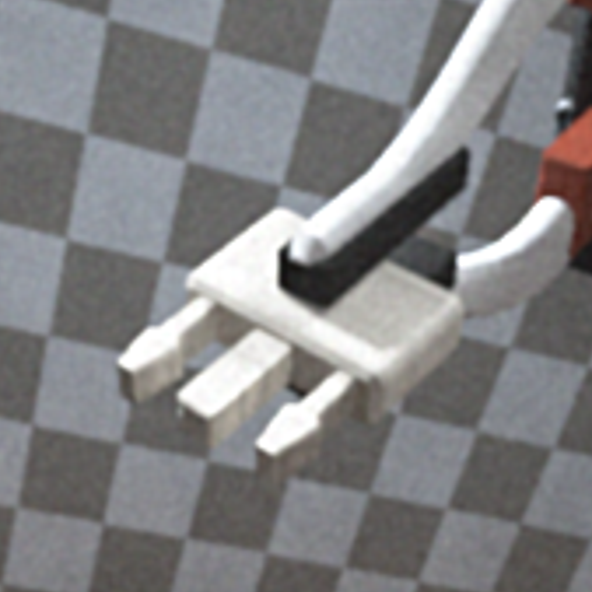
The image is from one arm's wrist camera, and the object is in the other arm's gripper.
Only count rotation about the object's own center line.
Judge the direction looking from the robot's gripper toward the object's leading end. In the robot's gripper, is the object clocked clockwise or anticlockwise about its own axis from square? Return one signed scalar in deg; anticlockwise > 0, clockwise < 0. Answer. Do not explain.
4.9
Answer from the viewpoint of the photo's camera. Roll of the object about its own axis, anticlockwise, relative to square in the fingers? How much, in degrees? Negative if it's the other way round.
-4.9
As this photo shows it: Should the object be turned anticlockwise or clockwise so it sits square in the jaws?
anticlockwise
